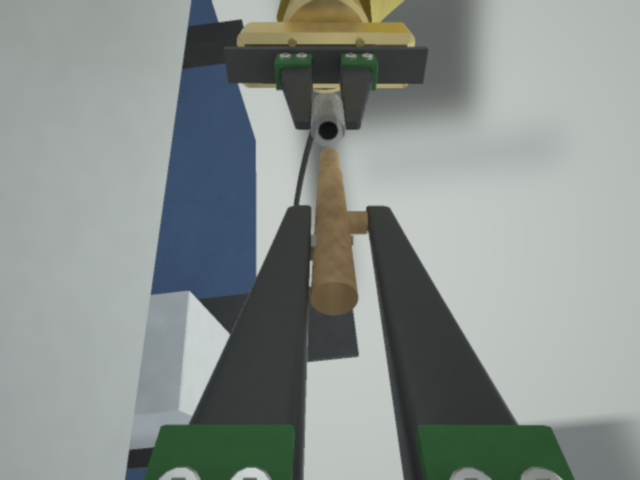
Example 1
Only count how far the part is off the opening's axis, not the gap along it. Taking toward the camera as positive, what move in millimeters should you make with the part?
-1.3 mm
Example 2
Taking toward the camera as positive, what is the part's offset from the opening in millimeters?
1.3 mm
